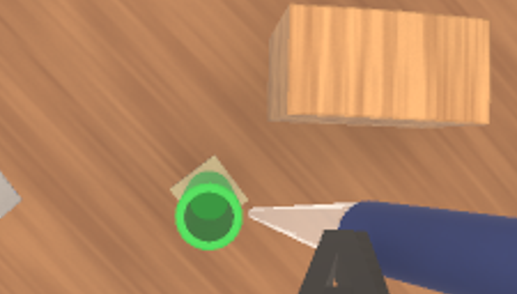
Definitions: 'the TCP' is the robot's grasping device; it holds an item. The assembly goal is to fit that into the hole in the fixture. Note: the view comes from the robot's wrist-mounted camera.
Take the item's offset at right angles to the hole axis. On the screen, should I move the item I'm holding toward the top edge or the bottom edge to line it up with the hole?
bottom

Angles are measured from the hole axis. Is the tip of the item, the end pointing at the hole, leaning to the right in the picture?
No

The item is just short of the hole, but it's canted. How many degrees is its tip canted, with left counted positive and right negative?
+20°

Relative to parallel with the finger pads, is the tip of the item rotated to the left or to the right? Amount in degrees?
20° left

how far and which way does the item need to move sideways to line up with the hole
10 mm left

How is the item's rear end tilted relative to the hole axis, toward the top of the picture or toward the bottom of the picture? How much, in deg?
1° up
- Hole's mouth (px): [208, 217]
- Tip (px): [252, 213]
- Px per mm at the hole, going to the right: 4.6
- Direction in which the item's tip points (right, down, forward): [-0.35, -0.07, 0.93]

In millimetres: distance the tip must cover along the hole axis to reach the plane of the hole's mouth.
Can't tell exactly from nearly end-on: roughly 0 to 9 mm. A side view would help.
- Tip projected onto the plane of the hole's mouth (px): [252, 212]
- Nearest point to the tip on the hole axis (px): [208, 217]
